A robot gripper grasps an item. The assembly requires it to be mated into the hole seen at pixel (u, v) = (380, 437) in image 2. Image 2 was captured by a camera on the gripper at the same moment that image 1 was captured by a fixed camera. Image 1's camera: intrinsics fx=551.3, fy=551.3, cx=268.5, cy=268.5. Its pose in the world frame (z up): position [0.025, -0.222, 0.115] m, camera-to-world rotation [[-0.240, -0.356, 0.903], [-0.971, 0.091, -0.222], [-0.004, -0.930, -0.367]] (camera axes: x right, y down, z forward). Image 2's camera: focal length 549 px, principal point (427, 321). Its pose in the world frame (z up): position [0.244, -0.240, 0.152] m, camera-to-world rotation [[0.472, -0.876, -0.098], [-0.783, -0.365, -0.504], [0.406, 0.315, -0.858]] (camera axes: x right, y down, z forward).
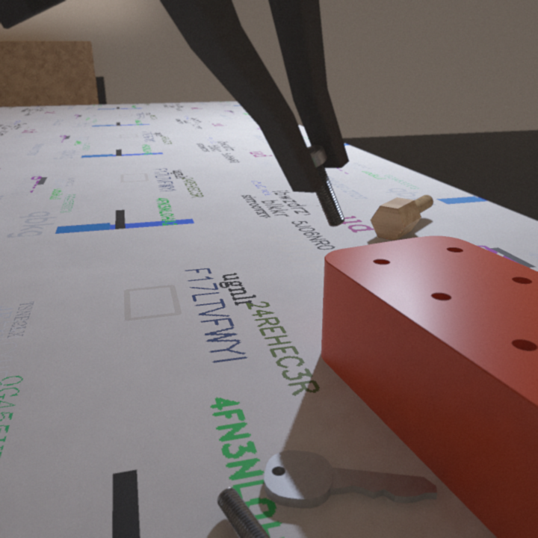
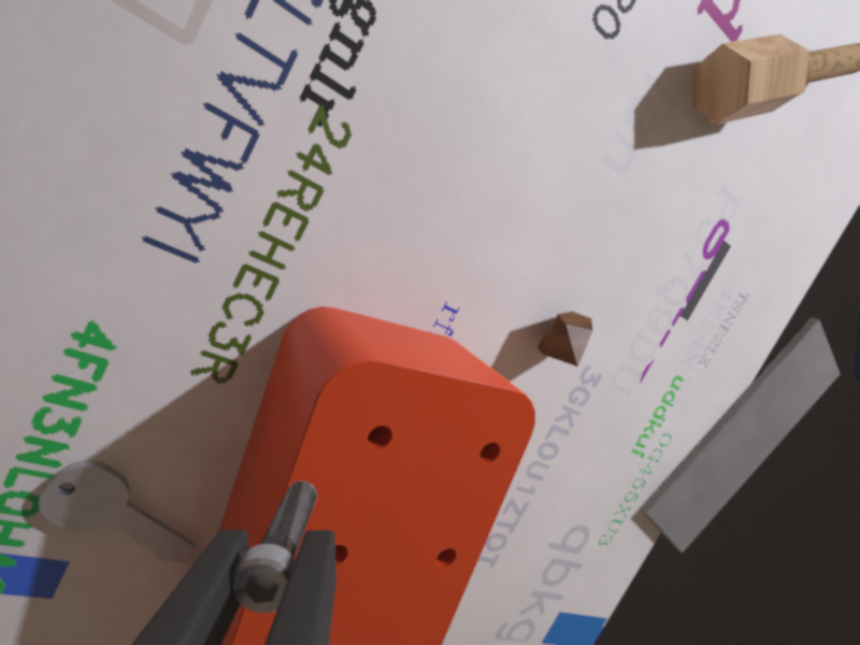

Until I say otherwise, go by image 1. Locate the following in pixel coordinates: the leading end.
(337, 222)
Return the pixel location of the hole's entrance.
(381, 261)
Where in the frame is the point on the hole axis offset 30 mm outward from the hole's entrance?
(387, 181)
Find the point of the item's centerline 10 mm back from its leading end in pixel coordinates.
(326, 197)
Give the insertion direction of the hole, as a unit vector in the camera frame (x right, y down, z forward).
[0.00, 0.93, 0.37]
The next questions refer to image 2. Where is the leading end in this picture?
(302, 494)
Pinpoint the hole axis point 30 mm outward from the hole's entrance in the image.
(430, 513)
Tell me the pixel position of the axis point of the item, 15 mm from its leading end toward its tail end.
(282, 539)
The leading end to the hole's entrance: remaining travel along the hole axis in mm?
19.3 mm
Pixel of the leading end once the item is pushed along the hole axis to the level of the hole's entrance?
(284, 443)
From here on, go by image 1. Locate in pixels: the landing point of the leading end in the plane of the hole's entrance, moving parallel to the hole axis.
(334, 275)
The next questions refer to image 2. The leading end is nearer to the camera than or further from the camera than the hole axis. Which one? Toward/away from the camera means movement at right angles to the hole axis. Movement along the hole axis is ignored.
nearer
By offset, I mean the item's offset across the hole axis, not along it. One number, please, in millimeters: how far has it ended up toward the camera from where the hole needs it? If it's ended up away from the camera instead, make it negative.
+11.4 mm
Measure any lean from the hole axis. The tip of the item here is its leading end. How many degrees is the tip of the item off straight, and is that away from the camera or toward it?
17°, away from the camera
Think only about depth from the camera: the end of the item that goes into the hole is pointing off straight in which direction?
Away from the camera
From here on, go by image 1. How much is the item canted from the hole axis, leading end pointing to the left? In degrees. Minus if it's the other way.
-21
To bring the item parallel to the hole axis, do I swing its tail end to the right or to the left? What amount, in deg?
21 degrees right
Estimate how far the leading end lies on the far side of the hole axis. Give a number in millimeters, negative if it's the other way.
-16.1
